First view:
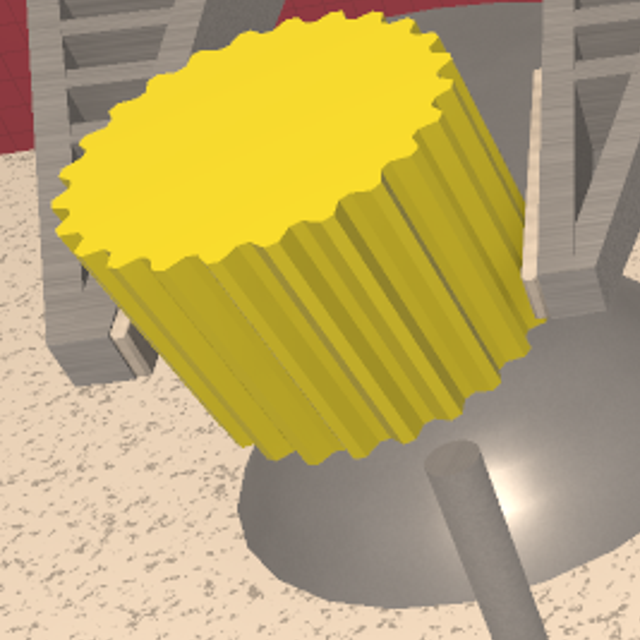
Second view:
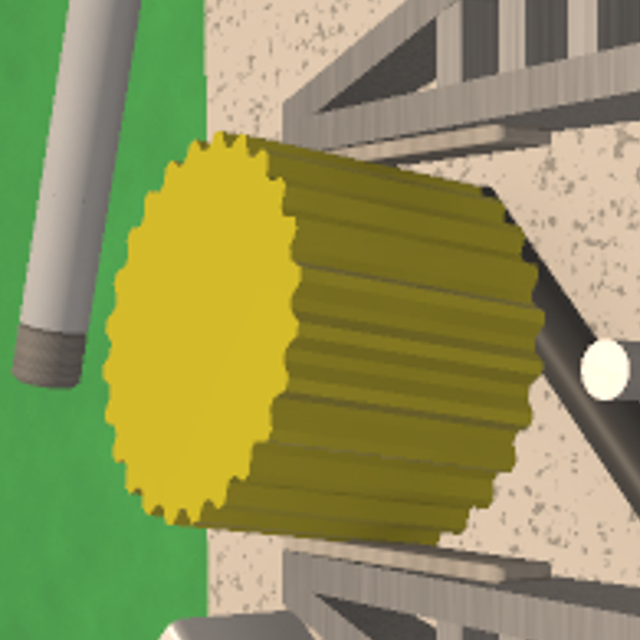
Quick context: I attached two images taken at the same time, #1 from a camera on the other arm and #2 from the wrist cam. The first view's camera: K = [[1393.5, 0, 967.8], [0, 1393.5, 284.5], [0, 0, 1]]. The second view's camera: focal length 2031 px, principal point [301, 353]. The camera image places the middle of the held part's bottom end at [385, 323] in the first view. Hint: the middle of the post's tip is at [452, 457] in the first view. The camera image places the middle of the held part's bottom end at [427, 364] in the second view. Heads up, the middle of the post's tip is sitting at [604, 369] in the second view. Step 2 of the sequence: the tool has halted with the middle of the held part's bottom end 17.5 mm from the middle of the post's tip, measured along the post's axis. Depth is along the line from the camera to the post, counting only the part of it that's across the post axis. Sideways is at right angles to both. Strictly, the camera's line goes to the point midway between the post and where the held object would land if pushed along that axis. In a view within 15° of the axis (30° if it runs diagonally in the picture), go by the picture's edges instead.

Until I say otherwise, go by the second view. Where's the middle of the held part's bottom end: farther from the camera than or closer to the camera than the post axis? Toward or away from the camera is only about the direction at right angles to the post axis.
Farther
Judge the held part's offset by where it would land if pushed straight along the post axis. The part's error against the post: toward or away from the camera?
Away
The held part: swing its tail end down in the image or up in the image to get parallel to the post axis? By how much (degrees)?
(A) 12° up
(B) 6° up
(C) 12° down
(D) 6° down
D
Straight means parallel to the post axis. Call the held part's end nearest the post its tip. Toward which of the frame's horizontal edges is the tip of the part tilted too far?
Toward the bottom edge
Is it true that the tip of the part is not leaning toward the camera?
No
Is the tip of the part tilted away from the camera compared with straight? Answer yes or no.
no
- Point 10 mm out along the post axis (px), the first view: [419, 371]
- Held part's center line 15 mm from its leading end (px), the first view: [296, 188]
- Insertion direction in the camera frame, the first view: [0.08, 0.83, 0.56]
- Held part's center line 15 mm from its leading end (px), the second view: [262, 337]
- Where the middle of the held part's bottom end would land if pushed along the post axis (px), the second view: [573, 368]
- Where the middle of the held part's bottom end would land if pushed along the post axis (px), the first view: [446, 482]
